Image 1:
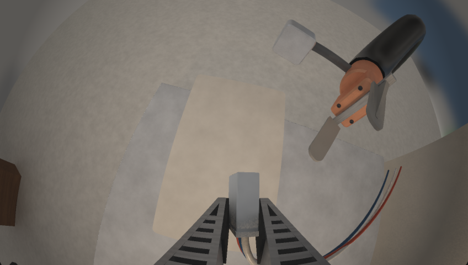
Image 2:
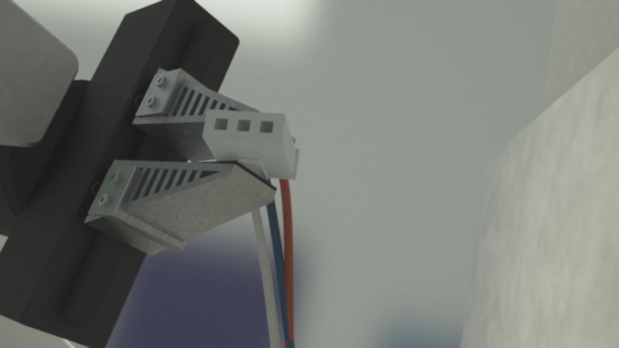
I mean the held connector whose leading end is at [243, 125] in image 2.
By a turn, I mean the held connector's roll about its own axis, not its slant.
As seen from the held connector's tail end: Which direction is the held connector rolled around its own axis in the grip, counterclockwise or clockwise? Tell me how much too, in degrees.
12° clockwise

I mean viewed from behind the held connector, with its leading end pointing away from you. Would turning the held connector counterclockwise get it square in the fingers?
Yes

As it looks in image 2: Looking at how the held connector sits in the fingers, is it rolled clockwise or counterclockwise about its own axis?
Counterclockwise

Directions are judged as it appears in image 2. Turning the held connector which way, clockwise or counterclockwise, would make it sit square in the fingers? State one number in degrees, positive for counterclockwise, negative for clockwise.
-12
